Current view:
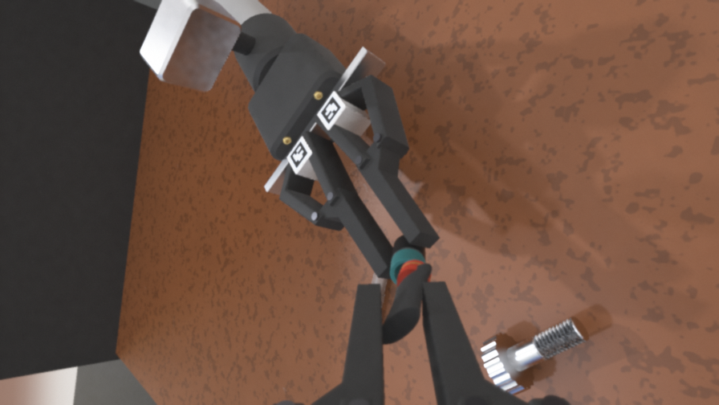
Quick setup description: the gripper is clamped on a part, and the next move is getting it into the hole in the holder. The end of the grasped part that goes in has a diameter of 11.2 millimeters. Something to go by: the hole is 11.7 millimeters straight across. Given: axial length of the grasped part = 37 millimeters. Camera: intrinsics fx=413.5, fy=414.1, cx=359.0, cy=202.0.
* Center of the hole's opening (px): (407, 274)
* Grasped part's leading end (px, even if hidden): (417, 270)
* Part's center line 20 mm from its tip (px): (408, 296)
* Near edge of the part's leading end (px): (417, 260)
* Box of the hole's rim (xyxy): [394, 262, 421, 285]
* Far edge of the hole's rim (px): (407, 285)
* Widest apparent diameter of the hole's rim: 27 px
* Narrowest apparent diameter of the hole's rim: 23 px
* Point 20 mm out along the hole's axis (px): (406, 302)
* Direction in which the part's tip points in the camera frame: [0.27, -0.29, 0.92]
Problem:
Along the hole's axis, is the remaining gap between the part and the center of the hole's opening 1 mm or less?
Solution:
No
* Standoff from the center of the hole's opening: 20.2 mm
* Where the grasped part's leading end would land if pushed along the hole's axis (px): (417, 243)
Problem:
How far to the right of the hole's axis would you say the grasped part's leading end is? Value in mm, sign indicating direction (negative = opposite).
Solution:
+3.6
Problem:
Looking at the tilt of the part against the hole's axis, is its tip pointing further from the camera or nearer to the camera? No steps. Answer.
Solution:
Further
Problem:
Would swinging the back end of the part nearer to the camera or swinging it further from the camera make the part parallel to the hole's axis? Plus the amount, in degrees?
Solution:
Further, 6 deg
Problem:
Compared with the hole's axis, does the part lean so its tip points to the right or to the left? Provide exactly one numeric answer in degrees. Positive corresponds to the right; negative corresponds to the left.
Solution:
+8
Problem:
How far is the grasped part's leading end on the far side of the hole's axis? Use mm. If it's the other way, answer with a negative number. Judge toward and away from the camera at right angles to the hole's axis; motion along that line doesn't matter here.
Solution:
-15.2
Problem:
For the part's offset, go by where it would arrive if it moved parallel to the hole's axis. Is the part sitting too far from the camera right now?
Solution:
No
